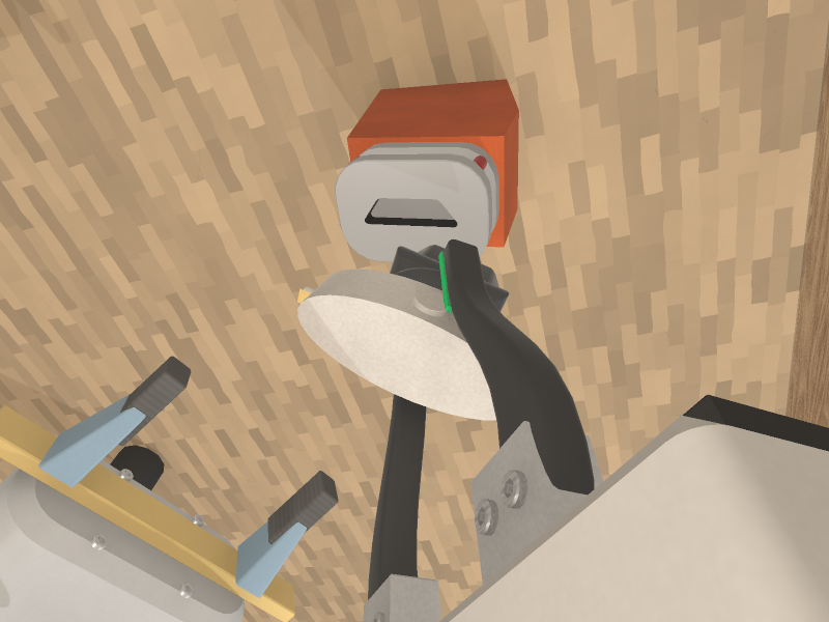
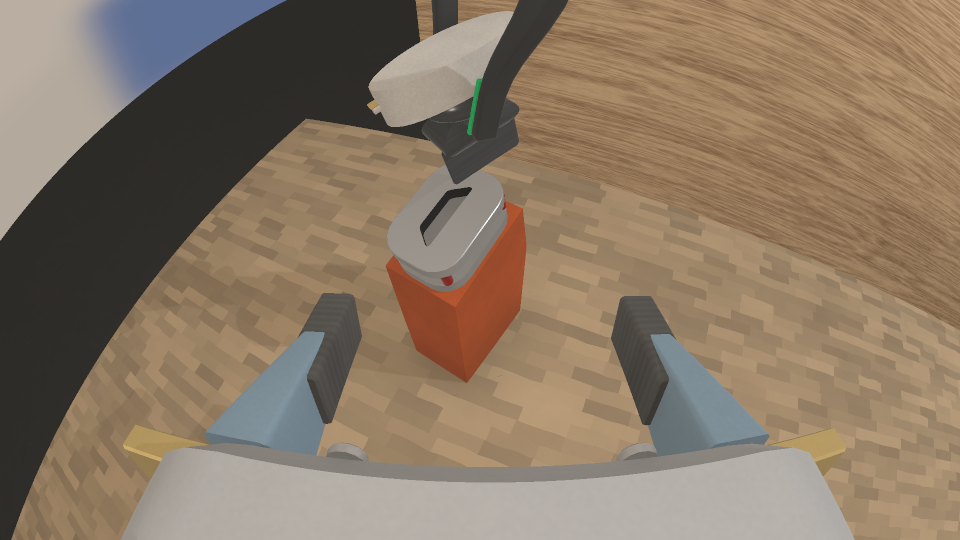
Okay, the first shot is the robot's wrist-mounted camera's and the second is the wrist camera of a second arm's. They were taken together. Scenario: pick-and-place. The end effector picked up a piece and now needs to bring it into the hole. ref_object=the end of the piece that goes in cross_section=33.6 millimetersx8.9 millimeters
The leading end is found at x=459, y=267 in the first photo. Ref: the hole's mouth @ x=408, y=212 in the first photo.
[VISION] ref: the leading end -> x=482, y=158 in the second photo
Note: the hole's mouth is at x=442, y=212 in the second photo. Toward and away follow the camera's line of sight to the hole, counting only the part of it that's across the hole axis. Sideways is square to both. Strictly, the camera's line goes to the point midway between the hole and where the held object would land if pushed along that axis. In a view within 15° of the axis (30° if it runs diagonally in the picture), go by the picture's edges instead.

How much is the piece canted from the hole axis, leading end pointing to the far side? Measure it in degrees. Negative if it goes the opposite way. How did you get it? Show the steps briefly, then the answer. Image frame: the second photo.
If it were straight, the piece would be seen about 42° from end-on
It's seen about 46° from end-on
Its tail end leans 46 - 42 = 4° to the far side, so its leading end points to the near side
Answer: -4
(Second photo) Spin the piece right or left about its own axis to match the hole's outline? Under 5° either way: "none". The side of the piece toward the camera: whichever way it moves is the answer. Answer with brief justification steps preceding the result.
Across its leading end, its midline runs from x=452, y=178 to x=511, y=140
Matched to the hole, that would run from x=461, y=184 to x=501, y=135
So it's rolled about 22° left
Answer: Right
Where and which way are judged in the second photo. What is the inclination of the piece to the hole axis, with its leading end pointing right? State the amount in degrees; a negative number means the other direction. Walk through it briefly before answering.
Leading end at x=482, y=158
50 mm back along its center line: x=450, y=59
If it were straight, that would be at x=460, y=62
The difference has a component of 8.5 px left
At about 3.01 px/mm, that's 8.5 / 3.01 = 2.8 mm
Its tail end leans asin(2.8 / 50) = 3° that way, so its leading end points right
Answer: 3
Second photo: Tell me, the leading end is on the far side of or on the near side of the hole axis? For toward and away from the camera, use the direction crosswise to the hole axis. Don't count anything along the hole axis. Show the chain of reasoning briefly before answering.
The second photo: leading end at x=482, y=158, hole at x=442, y=212
The first photo: leading end at x=459, y=267, hole at x=408, y=212
Let g be the gap along the axis, d the offset away from the second photo's camera, and s the offset to the right in the second photo
s ≈ 23.4 mm
In the second photo it looks 14.6 mm out along the axis: 0.59 g + 0.8 d - 0.09 s = 14.6
In the first photo it looks 3.7 mm out along the axis: 0.49 g - 0.87 d + 0.03 s = 3.7
Solving: g = 18.7 mm, d = 7.1 mm
Answer: Far side
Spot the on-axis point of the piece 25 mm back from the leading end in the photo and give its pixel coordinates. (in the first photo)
x=440, y=301
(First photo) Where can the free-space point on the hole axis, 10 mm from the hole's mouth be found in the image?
x=399, y=223
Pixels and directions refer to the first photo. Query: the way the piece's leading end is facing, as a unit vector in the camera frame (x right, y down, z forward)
[0.29, -0.45, 0.84]
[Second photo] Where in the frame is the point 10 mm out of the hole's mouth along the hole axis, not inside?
x=437, y=199
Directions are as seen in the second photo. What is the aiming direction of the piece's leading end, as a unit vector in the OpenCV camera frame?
[0.22, 0.48, 0.85]
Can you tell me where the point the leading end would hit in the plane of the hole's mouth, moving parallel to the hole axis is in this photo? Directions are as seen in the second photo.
x=488, y=185
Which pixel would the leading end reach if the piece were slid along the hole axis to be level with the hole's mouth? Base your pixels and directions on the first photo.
x=471, y=242
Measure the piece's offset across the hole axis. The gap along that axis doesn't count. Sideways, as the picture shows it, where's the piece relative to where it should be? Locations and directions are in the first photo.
Too far right
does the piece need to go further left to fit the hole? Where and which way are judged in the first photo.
yes
